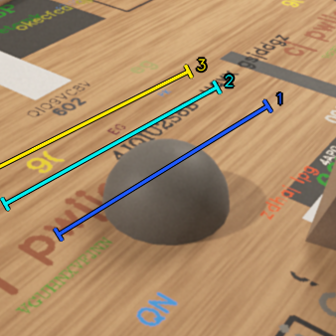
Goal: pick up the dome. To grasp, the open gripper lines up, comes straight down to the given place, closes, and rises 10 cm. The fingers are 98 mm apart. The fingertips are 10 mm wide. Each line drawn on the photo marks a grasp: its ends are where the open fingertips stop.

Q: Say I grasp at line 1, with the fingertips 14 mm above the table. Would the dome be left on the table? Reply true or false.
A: true
